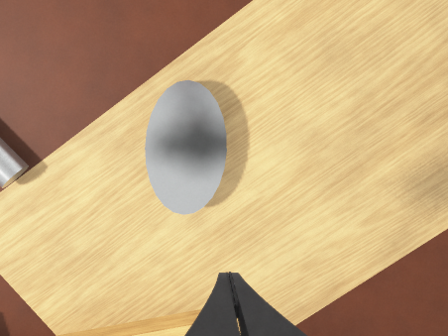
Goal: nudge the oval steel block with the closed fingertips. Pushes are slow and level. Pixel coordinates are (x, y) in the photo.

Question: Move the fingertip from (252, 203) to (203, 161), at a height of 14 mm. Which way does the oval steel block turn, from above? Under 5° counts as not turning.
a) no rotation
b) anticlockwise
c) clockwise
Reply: a
